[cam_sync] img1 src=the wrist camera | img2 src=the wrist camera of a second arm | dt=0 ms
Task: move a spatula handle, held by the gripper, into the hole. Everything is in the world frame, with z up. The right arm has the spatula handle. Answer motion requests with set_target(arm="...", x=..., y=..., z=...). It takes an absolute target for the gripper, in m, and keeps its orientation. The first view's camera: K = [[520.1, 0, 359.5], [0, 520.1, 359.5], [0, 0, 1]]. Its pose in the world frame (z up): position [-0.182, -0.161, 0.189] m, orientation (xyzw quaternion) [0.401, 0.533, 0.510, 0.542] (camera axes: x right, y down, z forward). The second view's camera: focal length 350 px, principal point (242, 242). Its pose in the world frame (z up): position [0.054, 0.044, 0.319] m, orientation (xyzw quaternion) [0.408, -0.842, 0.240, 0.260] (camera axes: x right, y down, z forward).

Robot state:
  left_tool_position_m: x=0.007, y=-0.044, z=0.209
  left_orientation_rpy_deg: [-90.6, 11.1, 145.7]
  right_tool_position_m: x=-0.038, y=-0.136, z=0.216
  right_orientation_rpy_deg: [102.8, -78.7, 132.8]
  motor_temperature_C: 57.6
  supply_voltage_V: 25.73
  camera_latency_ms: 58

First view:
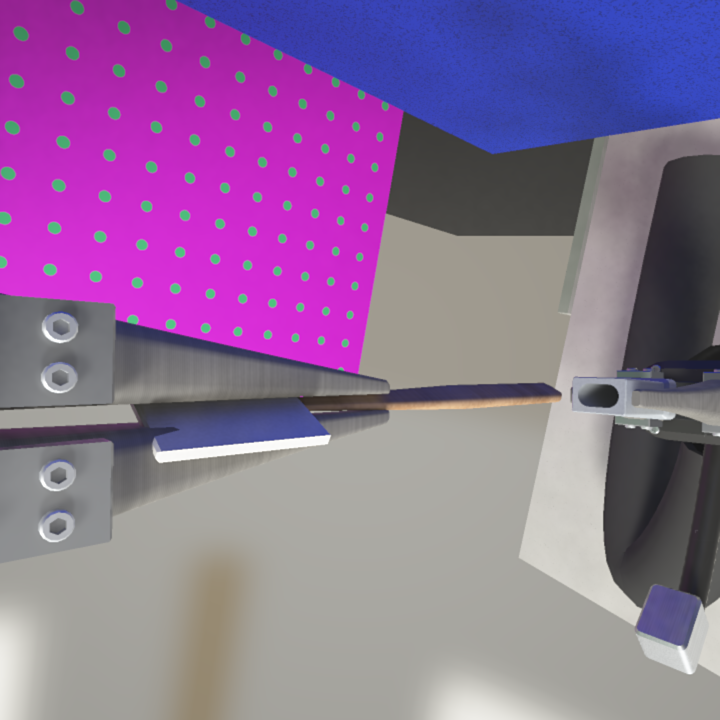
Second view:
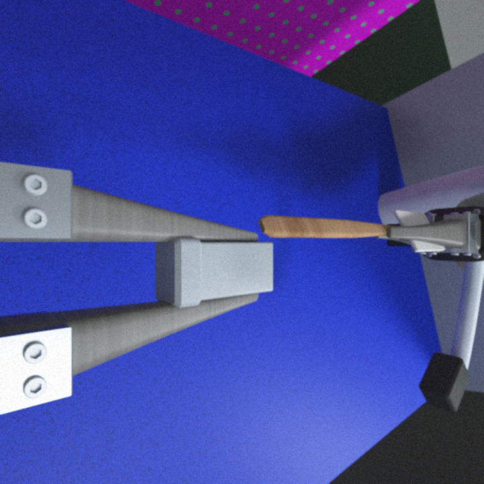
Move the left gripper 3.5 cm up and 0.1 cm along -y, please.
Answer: set_target(arm="left", x=0.007, y=-0.045, z=0.244)
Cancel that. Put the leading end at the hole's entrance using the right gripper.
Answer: set_target(arm="right", x=-0.052, y=-0.126, z=0.213)
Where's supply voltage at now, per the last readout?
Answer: 25.73 V
